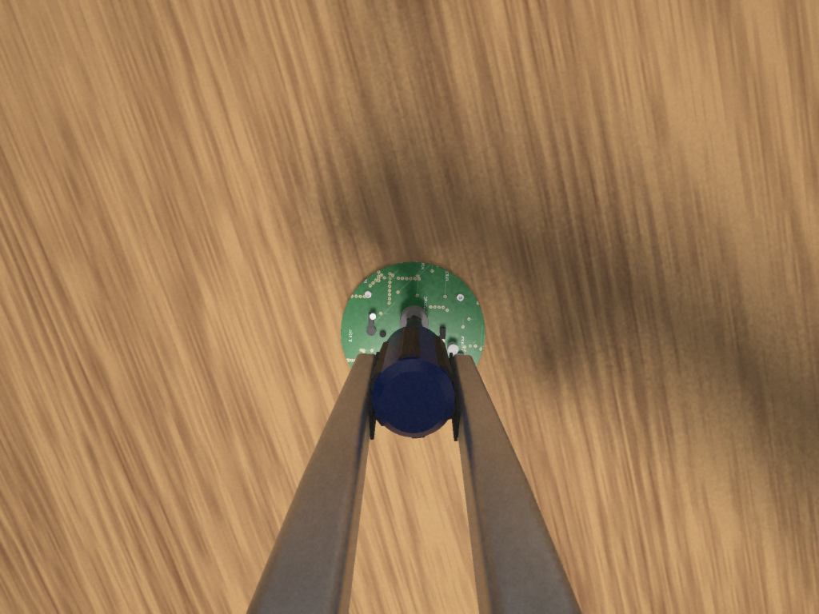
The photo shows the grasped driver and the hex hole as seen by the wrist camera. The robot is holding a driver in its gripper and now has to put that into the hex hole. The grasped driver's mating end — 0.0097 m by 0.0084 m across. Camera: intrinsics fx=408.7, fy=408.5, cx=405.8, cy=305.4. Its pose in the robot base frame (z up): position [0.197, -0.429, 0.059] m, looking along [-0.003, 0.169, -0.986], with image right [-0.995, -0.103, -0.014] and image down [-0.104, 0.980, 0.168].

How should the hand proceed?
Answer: It's lined up and straight, so push it straight in.
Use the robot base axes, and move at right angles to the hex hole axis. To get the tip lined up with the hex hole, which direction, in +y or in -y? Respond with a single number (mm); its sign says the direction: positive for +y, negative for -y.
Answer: 0
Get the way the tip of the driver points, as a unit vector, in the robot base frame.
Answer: [-0.01, -0.01, -1.00]
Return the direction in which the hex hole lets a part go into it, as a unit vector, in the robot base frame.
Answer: [0.00, 0.00, -1.00]
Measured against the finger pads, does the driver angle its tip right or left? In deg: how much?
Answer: 0°
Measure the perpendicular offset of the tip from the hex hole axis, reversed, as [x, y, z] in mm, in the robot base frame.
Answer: [0.1, -0.1, 0.0]
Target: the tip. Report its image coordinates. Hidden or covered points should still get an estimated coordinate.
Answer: [414, 323]
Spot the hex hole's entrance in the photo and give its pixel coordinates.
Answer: [414, 323]
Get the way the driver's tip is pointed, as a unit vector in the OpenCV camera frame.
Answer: [0.02, -0.17, 0.98]
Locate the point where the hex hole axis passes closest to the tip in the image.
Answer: [414, 323]
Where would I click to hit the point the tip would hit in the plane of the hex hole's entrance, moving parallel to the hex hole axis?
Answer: [414, 323]
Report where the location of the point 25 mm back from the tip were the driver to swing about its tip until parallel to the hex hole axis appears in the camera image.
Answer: [414, 333]
